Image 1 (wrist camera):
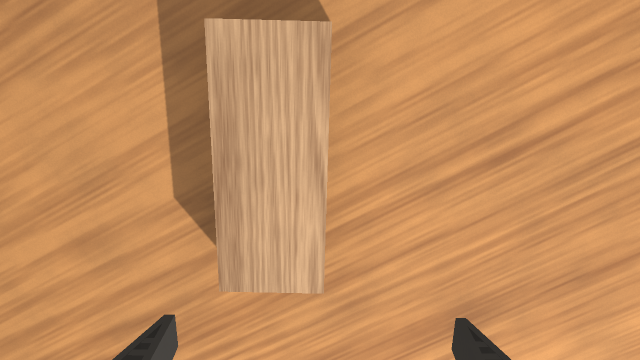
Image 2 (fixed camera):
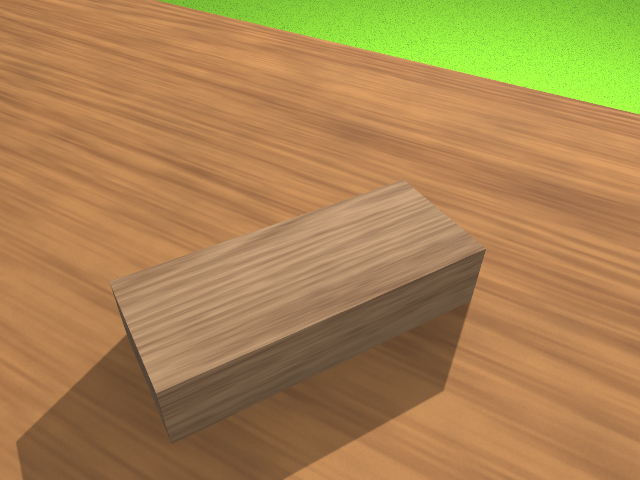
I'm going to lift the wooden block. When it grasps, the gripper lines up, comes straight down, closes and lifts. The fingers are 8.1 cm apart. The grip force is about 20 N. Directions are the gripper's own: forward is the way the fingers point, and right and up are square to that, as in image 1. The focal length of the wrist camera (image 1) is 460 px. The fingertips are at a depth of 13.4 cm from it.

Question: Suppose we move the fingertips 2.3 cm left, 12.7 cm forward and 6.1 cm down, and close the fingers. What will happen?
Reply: It's held firmly, and lifts cleanly.
